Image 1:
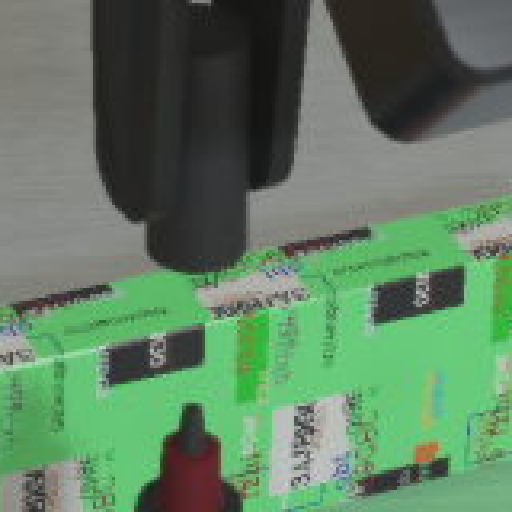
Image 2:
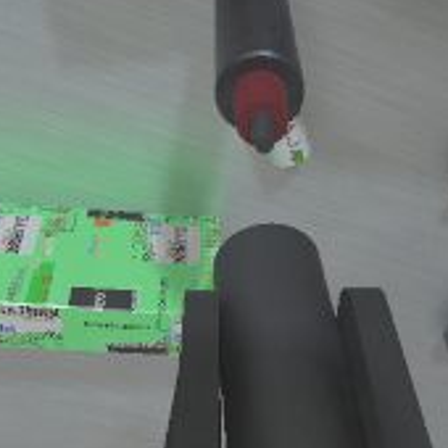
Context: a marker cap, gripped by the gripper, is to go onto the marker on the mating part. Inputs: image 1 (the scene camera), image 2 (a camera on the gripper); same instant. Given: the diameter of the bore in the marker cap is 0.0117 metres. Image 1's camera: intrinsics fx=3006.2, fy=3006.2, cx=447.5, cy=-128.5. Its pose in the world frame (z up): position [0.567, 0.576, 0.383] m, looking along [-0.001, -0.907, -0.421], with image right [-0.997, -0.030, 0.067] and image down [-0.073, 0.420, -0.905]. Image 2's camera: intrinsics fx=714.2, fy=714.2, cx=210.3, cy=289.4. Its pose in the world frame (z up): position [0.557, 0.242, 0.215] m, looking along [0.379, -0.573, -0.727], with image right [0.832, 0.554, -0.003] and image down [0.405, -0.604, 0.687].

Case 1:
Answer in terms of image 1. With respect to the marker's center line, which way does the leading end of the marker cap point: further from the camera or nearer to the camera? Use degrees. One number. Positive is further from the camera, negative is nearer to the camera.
3
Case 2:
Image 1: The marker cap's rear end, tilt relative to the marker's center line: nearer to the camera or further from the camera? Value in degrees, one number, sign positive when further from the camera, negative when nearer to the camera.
-3
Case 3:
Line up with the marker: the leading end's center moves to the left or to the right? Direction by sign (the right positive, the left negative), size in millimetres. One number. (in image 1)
0.3
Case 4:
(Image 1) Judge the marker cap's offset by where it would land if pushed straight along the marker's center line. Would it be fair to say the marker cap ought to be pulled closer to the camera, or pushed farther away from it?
pulled
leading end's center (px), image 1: (197, 246)
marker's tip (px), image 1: (192, 408)
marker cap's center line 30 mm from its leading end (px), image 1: (198, 77)
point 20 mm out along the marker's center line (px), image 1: (196, 298)
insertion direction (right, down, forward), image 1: [-0.07, 0.90, 0.42]
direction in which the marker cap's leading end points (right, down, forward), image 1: [-0.04, 0.88, 0.47]
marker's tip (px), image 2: (264, 146)
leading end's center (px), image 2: (266, 265)
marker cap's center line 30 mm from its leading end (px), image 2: (293, 437)
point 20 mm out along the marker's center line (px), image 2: (271, 219)
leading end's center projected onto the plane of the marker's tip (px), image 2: (257, 158)
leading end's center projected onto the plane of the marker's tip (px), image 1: (191, 398)
